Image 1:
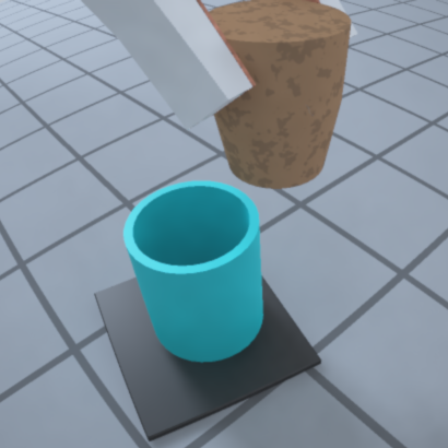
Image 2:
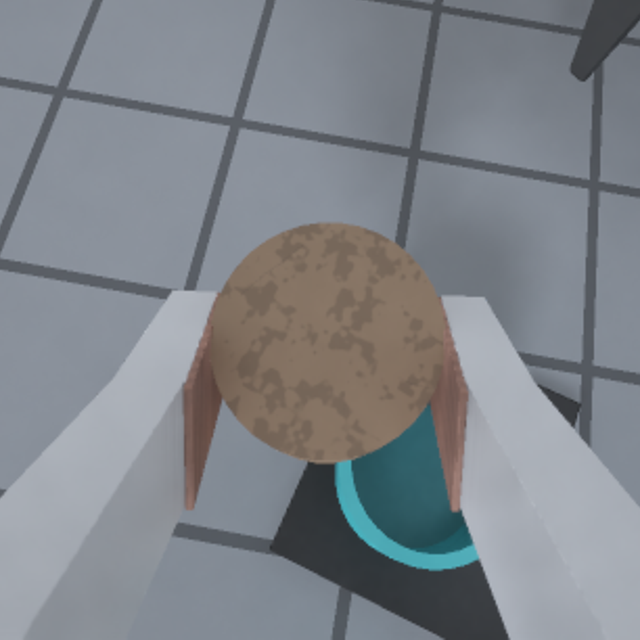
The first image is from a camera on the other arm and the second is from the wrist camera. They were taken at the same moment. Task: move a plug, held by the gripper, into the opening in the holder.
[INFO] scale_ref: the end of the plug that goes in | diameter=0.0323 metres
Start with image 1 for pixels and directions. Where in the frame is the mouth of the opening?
(190, 222)

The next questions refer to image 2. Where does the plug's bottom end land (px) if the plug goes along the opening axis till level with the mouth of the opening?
(327, 390)

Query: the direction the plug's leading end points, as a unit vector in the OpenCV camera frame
[-0.06, 0.45, 0.89]

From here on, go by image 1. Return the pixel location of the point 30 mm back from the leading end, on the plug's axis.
(275, 55)

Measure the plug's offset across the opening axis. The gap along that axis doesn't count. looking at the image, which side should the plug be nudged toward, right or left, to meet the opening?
left

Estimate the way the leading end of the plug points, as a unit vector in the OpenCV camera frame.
[0.04, 0.68, 0.73]

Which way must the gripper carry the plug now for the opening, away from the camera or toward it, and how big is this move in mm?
Toward the camera, 6.1 mm.

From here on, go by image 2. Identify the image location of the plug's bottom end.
(327, 379)

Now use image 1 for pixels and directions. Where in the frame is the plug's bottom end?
(276, 159)

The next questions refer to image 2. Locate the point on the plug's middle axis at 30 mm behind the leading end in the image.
(328, 347)

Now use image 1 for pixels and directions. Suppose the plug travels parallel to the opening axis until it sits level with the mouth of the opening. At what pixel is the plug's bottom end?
(276, 200)

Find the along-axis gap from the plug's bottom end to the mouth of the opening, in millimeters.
14.2 mm

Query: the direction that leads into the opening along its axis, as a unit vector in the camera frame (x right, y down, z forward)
[0.04, 0.68, 0.73]

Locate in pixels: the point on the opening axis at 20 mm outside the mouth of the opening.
(180, 163)

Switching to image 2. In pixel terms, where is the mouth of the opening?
(433, 461)

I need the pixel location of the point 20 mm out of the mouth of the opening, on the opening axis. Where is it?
(447, 453)

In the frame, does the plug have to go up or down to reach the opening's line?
It has to go down in the frame.

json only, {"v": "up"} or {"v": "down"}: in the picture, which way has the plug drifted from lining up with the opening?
{"v": "up"}
